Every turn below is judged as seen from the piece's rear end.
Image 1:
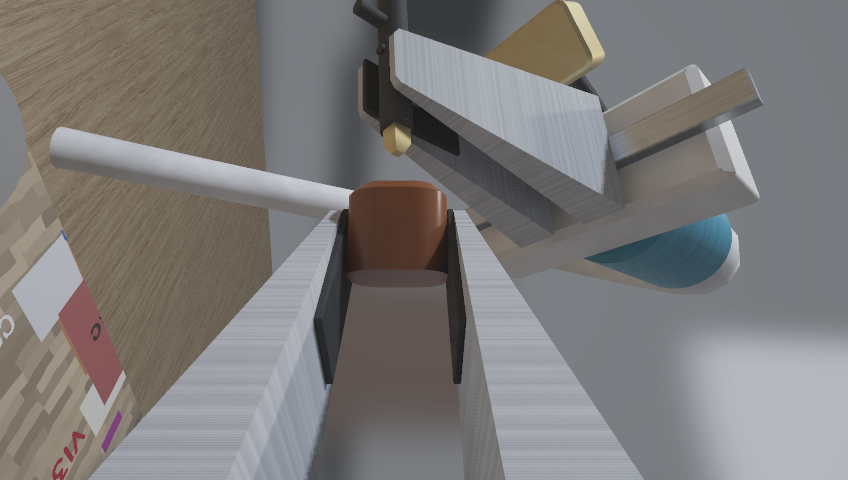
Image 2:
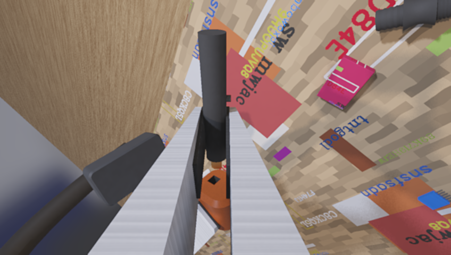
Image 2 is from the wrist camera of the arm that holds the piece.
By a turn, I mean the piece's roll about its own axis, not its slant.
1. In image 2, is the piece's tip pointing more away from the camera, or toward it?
away
